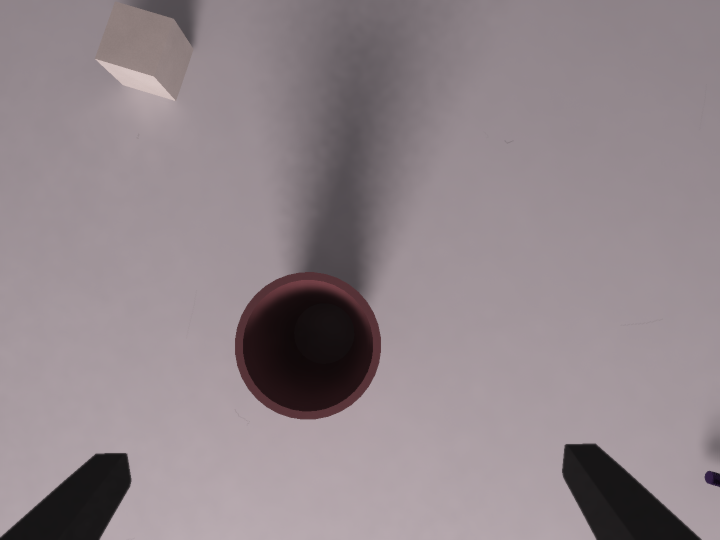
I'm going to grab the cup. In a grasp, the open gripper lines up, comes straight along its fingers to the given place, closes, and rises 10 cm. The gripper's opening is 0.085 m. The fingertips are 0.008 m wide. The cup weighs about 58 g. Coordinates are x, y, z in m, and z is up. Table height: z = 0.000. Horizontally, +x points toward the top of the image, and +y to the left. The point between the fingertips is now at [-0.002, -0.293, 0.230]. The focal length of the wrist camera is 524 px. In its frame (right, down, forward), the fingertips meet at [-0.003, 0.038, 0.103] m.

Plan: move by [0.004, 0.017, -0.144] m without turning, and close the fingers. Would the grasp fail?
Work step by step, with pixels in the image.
Open fingertips: [227, 364] and [408, 361]
Their height above the table: 0.086 m
Way in: clear.
The fingers overlap it by 0.021 m from their tips.
Width at the pads: 0.059 m
Once gripped, the pads press on it about 15° from head-on.
Weight: about 58 g
Center of mass: [318, 337]
The pads can hold that.
Answer: No

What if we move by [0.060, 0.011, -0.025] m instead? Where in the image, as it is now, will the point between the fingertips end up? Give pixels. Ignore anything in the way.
[305, 191]

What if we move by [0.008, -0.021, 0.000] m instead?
[451, 422]
